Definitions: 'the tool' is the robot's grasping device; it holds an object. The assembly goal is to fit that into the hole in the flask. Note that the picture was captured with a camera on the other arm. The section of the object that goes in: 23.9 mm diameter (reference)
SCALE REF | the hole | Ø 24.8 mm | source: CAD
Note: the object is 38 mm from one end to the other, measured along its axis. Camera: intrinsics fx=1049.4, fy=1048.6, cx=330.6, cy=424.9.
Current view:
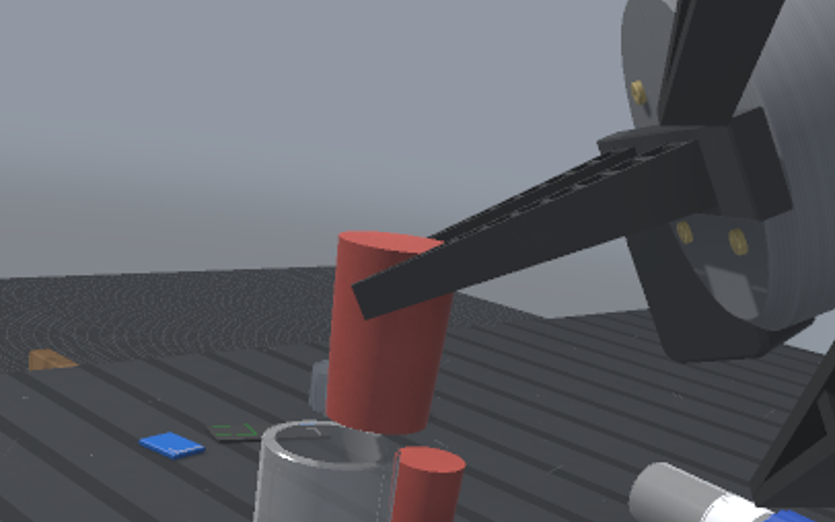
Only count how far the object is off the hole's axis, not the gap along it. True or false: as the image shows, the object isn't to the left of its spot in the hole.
True

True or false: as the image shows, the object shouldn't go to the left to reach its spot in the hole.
False
